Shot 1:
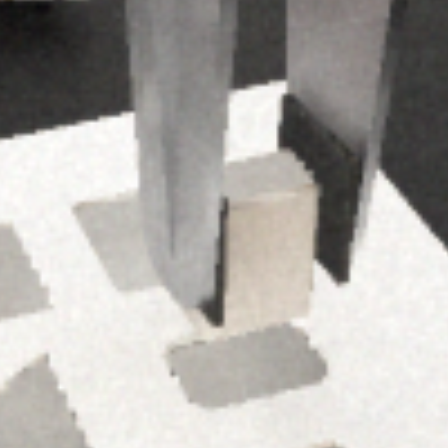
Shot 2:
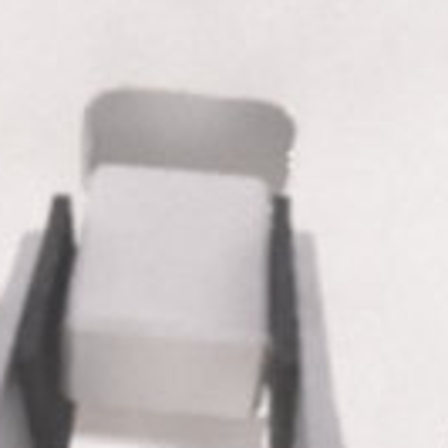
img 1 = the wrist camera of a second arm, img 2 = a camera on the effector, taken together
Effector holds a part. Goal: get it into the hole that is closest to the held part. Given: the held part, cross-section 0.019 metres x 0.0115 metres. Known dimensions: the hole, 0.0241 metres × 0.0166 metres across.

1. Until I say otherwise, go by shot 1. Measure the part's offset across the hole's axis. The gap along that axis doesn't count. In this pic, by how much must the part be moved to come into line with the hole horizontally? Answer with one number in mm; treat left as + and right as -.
-1 mm

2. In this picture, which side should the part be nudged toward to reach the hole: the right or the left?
It should be nudged toward the right.

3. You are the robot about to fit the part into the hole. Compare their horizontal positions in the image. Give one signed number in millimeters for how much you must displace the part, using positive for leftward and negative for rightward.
-1 mm

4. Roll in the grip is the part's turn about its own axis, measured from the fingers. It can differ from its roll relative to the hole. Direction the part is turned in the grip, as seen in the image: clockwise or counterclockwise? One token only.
clockwise

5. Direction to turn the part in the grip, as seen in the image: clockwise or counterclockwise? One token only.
counterclockwise

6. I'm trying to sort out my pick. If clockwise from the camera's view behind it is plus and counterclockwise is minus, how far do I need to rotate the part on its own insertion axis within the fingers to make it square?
-6°
